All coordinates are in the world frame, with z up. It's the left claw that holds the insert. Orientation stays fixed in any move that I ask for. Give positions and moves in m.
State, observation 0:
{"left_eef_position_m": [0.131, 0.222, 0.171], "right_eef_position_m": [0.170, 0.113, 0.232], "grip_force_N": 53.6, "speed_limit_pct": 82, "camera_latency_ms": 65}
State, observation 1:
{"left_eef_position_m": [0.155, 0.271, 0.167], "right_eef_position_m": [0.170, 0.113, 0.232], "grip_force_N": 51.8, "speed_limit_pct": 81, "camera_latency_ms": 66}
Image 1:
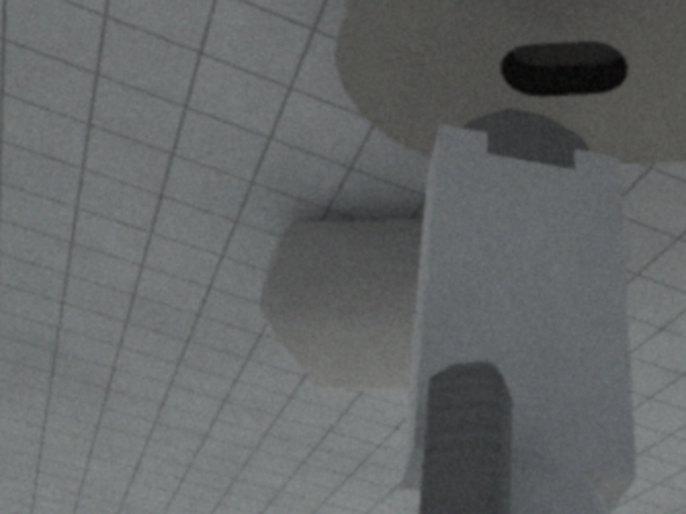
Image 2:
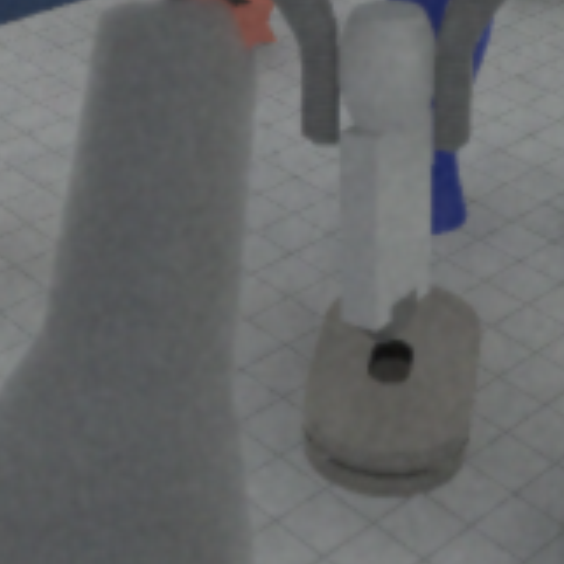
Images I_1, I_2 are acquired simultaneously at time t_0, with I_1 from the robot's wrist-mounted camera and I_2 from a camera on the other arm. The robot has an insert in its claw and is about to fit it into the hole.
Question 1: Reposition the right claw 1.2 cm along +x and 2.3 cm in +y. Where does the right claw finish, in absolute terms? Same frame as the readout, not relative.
[0.182, 0.136, 0.232]
